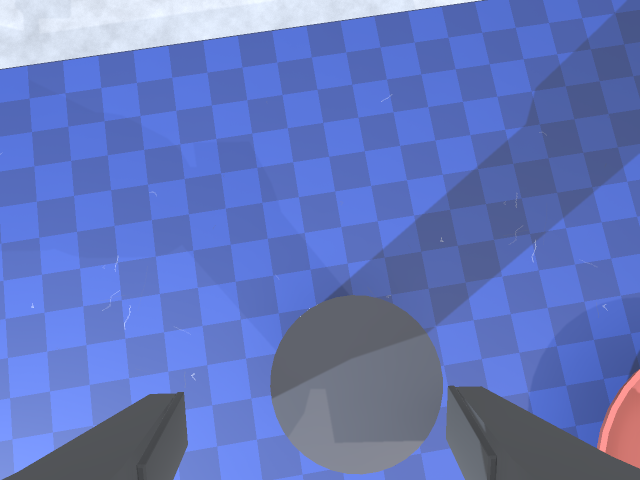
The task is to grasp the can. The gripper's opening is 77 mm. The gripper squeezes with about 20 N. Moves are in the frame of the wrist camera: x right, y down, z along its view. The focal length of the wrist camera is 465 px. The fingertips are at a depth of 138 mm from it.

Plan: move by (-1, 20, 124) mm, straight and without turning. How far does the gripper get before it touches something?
About 6 mm

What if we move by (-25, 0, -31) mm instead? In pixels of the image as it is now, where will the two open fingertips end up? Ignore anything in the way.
(38, 469) and (373, 460)

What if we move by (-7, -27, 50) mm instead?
(204, 303) and (394, 299)

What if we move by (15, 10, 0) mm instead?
(236, 451) and (495, 444)

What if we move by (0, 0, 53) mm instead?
(223, 368) and (411, 364)
